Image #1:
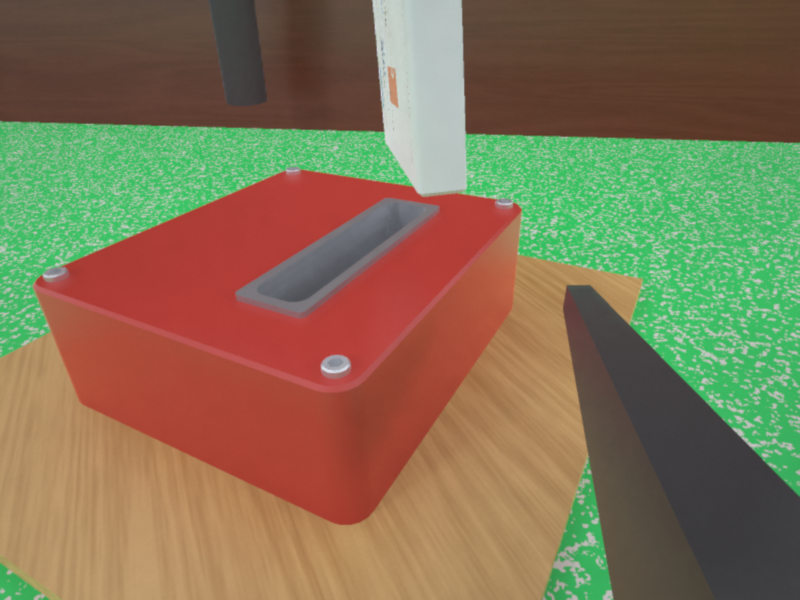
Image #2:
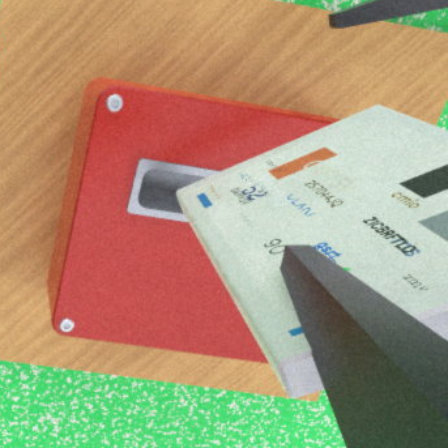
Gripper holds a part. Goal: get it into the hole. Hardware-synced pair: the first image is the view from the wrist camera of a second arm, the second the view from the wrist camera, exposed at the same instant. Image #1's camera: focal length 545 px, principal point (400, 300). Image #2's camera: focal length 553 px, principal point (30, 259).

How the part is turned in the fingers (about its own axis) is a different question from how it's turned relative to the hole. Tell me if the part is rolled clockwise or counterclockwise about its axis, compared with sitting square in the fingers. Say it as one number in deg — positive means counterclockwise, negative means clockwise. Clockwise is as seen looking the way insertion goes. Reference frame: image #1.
26
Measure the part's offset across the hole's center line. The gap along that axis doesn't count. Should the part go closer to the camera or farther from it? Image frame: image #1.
Farther
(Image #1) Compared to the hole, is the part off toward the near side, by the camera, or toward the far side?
Toward the near side, 8.6 mm.
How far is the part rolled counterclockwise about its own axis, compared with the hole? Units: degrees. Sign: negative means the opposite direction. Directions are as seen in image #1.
36
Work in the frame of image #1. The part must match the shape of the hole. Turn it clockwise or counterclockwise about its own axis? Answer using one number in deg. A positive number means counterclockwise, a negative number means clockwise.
-36
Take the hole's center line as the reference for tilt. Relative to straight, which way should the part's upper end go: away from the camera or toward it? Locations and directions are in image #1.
Its upper end should go toward the camera.
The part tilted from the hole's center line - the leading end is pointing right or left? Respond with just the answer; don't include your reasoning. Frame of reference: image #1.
right
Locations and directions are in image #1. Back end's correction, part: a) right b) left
a
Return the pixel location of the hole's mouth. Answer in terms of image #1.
(353, 243)
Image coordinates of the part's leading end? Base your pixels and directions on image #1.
(418, 163)
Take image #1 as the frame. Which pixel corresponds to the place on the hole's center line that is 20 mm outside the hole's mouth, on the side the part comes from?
(347, 165)
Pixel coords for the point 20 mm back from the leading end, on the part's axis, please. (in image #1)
(411, 64)
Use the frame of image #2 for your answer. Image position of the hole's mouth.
(231, 201)
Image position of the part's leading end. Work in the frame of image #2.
(276, 161)
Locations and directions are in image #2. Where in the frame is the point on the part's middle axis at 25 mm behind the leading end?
(314, 192)
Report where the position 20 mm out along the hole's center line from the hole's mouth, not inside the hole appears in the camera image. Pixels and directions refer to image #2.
(255, 220)
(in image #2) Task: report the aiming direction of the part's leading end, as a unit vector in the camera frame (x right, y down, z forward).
[0.03, -0.45, 0.89]
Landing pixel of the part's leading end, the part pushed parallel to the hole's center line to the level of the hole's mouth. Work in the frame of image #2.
(246, 147)
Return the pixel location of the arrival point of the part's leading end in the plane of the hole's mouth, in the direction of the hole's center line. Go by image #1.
(418, 255)
